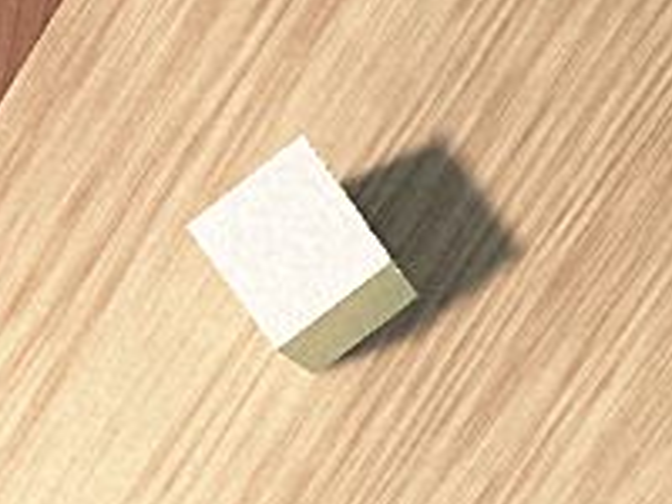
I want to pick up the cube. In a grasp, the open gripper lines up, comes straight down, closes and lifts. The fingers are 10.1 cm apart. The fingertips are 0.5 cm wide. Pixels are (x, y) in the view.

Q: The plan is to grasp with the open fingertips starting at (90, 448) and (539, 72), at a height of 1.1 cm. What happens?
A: It's held firmly, and lifts cleanly.
